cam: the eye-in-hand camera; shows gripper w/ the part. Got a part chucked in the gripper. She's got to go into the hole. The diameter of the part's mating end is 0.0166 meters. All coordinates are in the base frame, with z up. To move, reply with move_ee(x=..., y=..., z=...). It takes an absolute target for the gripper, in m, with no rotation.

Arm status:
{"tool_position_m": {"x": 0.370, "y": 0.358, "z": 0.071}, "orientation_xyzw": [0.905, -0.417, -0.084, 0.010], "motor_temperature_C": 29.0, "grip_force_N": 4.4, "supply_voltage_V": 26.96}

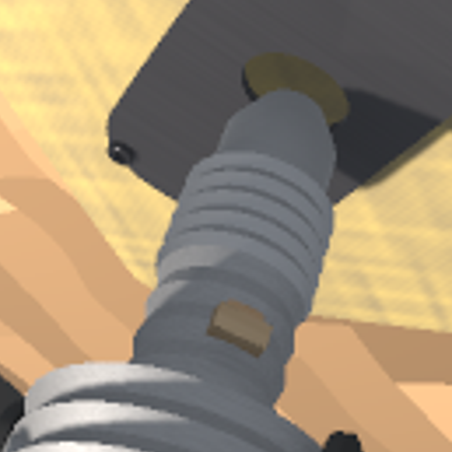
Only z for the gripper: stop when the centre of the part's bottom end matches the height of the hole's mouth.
move_ee(x=0.370, y=0.358, z=0.070)
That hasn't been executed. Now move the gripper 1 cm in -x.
move_ee(x=0.360, y=0.358, z=0.071)
